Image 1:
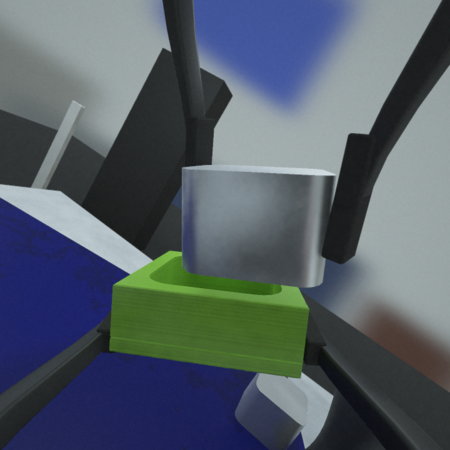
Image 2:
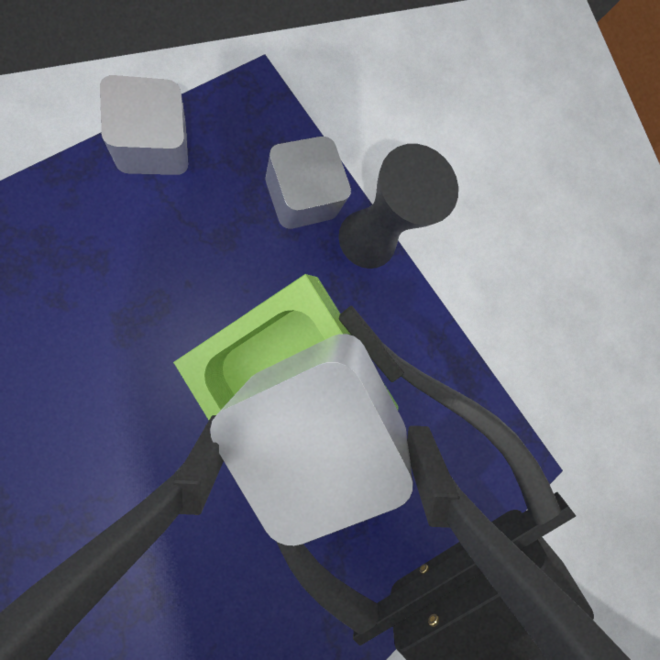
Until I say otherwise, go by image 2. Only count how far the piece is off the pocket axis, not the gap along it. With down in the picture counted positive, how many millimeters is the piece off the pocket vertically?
4.2 mm
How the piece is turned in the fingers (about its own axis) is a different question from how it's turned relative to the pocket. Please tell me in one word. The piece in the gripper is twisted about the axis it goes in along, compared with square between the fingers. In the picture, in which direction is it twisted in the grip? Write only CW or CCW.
CCW
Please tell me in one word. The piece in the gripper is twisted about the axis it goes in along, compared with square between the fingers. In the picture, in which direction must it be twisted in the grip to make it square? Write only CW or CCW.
CW
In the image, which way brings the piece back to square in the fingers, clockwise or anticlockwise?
clockwise
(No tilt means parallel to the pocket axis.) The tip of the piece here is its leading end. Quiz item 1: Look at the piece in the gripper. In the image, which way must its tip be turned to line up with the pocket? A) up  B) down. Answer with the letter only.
B
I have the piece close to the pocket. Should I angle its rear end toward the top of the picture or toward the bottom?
Top
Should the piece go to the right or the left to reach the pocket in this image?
The left
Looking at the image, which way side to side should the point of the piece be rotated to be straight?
Right
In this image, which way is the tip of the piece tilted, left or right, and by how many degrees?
Left, 3 degrees
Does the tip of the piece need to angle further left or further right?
Further right
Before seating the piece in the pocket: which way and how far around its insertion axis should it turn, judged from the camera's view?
counterclockwise 6°
